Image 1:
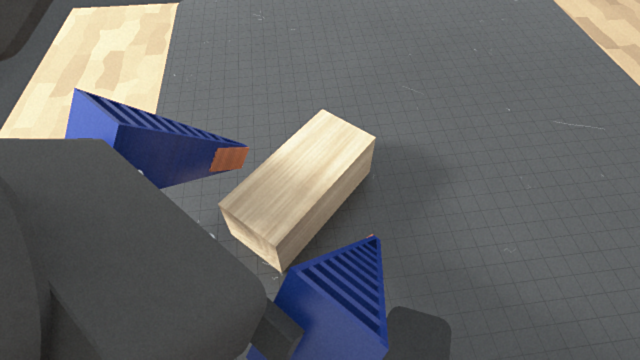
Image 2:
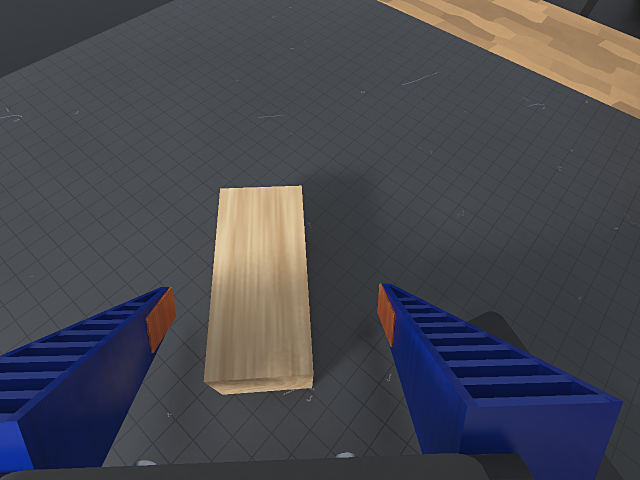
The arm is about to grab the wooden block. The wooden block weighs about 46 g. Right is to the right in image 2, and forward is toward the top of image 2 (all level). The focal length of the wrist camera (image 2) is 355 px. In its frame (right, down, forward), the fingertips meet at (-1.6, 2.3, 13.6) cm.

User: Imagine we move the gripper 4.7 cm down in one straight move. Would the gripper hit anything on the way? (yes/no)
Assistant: yes

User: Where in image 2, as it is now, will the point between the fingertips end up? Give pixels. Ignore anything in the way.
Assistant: (284, 334)

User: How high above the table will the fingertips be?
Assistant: -2.9 cm
